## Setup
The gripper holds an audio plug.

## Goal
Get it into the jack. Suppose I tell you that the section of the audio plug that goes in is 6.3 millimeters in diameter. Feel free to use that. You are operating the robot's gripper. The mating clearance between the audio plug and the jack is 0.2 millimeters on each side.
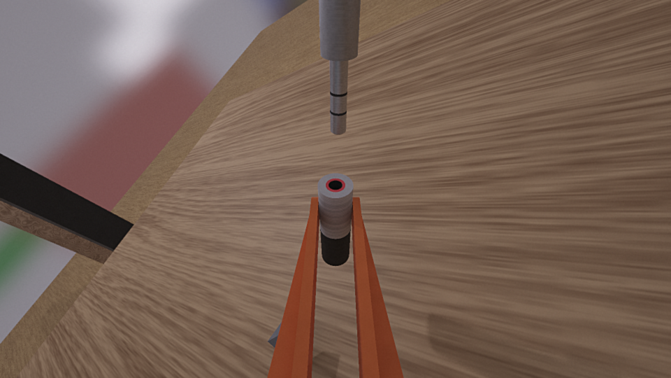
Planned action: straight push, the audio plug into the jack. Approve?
No. Shift the audio plug 1.1 mm left. Then slide it straight in.
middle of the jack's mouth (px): [335, 185]
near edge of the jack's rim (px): [335, 190]
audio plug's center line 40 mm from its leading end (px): [339, 20]
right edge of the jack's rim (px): [342, 185]
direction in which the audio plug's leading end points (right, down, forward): [0.00, 0.72, 0.69]
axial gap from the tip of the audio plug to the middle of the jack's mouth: 29.2 mm
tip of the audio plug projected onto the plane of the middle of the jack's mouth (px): [337, 184]
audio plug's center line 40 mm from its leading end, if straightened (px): [338, 21]
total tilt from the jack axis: 1.0°
